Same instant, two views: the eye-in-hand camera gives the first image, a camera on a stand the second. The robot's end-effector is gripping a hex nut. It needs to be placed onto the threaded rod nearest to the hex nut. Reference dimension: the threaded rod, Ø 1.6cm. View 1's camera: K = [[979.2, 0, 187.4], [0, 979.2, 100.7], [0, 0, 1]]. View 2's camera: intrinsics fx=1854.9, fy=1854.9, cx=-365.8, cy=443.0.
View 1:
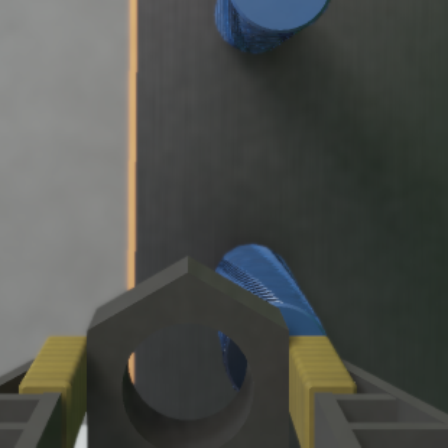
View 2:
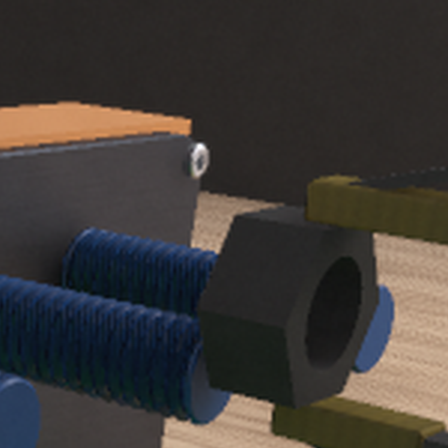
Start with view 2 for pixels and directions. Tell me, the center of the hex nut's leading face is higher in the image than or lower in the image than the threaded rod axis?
Higher
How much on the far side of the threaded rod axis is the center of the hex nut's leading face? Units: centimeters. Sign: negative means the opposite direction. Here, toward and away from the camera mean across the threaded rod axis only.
-0.29
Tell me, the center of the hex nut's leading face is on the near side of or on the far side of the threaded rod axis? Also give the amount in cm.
Near side, 0.29 cm
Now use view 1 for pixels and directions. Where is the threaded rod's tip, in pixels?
(277, 356)
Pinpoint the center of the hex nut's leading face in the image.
(187, 360)
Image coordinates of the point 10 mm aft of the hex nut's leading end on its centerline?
(187, 380)
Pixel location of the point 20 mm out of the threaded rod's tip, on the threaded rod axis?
(292, 399)
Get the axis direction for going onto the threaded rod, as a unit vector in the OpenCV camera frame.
[0.00, 0.00, 1.00]
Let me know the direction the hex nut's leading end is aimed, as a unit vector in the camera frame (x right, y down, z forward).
[0.00, 0.00, 1.00]
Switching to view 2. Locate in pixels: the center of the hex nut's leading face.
(245, 295)
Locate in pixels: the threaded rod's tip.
(215, 376)
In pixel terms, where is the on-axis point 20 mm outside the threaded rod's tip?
(343, 407)
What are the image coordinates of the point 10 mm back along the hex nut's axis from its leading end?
(310, 309)
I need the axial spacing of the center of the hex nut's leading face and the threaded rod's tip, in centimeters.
0.27 cm
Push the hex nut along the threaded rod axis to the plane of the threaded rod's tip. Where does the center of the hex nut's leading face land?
(228, 292)
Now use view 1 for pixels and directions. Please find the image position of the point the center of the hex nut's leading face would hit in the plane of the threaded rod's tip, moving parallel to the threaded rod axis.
(187, 355)
